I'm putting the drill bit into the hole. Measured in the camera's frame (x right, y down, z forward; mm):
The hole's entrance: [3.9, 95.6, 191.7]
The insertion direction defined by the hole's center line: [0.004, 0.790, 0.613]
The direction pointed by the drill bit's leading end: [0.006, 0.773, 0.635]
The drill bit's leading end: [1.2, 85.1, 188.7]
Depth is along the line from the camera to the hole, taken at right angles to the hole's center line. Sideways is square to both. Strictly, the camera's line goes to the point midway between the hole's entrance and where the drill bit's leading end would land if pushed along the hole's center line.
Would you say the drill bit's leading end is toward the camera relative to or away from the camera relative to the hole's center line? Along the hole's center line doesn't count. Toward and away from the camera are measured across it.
away
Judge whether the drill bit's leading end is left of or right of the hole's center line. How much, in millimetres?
2.8 mm left
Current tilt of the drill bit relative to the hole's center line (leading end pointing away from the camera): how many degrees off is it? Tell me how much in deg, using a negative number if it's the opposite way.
2
